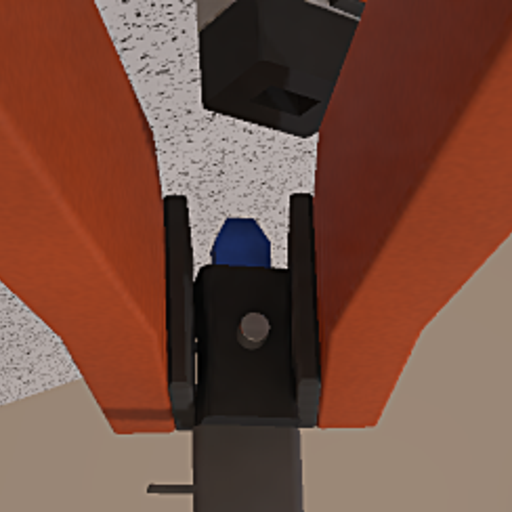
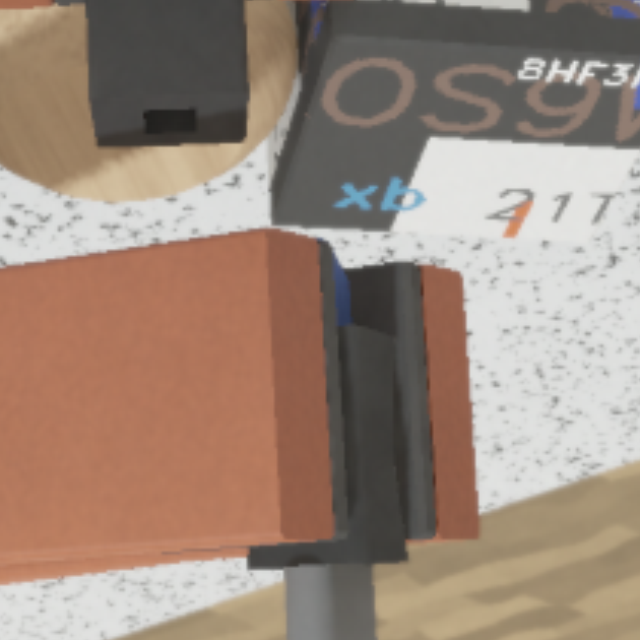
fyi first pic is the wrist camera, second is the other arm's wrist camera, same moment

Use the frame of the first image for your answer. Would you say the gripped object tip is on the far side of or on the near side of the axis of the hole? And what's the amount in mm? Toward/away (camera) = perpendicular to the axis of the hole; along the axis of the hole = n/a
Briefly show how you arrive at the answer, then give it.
The first image: leading end at [239, 221], hole at [285, 101]
The second image: leading end at [311, 239], hole at [170, 121]
Let g be the gap along the axis, d the offset away from the first image's camera, and s the offset to the right in the first image
s ≈ -5.7 mm
In the first image it looks 12.0 mm out along the axis: 0.88 g + 0.47 d + 0.01 s = 12.0
In the second image it looks 9.8 mm across the axis (right is positive): 0.8 d - 0.6 s = 9.8
Solving: g = 9.4 mm, d = 8.0 mm
Answer: 8.0 mm to the far side

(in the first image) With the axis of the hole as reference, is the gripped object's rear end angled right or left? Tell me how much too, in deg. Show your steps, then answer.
Leading end at [239, 221]
30 mm back along its center line: [248, 492]
If it were straight, that would be at [257, 493]
The difference has a component of 9.1 px left
At about 9.79 px/mm, that's 9.1 / 9.79 = 0.9 mm
Its rear end leans asin(0.9 / 30) = 2° that way, so its leading end points right
Answer: 2° left

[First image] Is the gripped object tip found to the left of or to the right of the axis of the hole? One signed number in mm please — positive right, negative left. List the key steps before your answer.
Leading end at [239, 221], hole at [285, 101]
Gap along the axis ≈ 9.3 mm
Pushed straight in, it lands at [234, 140]
Its miss has a component of 54.1 px left
Scale that way ≈ 9.48 px/mm
Offset = 54.1 / 9.48 = 5.7 mm
Answer: -5.7

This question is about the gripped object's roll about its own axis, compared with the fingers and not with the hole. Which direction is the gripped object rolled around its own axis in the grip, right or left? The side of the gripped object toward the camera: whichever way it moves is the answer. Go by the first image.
Right

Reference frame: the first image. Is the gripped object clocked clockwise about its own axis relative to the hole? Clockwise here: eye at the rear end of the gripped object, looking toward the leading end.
No

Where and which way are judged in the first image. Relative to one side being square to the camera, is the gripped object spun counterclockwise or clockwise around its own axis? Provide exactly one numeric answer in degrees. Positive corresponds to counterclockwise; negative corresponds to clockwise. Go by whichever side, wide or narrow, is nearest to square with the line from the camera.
-11

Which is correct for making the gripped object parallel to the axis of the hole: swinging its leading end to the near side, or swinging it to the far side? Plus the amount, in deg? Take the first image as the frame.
1° to the near side
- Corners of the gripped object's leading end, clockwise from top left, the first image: [226, 216], [254, 218], [251, 225], [224, 223]
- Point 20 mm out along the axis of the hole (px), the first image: [299, 283]
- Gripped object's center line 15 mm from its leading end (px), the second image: [322, 446]
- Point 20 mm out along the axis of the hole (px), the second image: [182, 392]
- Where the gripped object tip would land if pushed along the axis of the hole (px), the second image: [304, 115]
